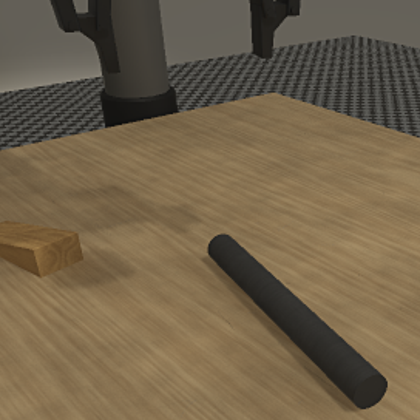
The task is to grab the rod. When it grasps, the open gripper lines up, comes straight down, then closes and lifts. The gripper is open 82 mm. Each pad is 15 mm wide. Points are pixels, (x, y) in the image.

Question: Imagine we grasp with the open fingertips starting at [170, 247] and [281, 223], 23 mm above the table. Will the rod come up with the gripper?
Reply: No
